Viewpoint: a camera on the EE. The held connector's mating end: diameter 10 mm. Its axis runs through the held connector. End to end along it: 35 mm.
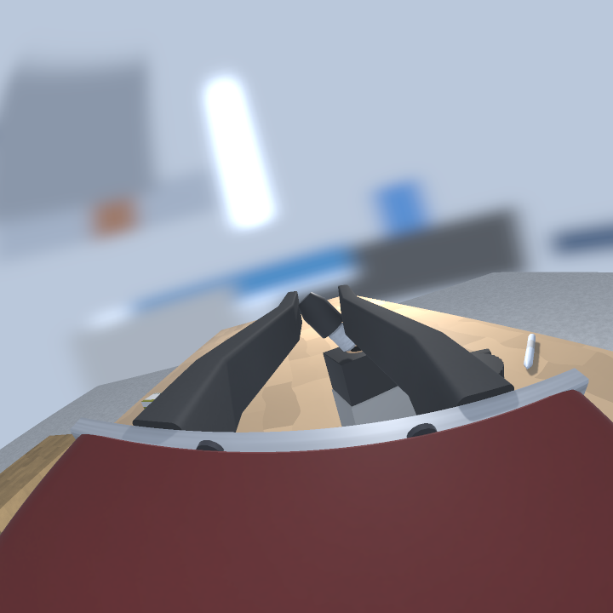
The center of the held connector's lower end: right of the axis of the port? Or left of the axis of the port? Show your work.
Tip at [352, 346], port at [359, 348]
Gap along the axis ≈ 4.6 mm
Pushed straight in, it lands at [354, 354]
Its miss has a component of 6.6 px left
Scale that way ≈ 1.85 px/mm
Offset = 6.6 / 1.85 = 3.6 mm
Answer: left
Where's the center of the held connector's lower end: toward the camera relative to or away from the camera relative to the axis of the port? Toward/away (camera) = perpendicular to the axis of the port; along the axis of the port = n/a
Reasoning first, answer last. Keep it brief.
Tip at [352, 346], port at [359, 348]
Gap along the axis ≈ 4.6 mm
Pushed straight in, it lands at [354, 354]
Its miss has a component of 4.9 px toward the camera
Scale that way ≈ 0.58 px/mm
Offset = 4.9 / 0.58 = 8.4 mm
Answer: toward
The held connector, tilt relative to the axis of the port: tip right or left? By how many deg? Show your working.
Tip at [352, 346]
30 mm back along its center line: [311, 305]
If it were straight, that would be at [337, 290]
The difference has a component of 29.6 px left
At about 1.99 px/mm, that's 29.6 / 1.99 = 14.9 mm
Its back end leans asin(14.9 / 30) = 30° that way, so its tip points right
Answer: right, 30 degrees
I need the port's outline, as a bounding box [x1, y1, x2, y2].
[350, 344, 368, 351]
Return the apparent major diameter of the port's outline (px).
19 px
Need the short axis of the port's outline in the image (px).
6 px
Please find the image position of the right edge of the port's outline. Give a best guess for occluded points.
[368, 345]
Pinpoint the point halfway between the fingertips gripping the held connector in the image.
[319, 305]
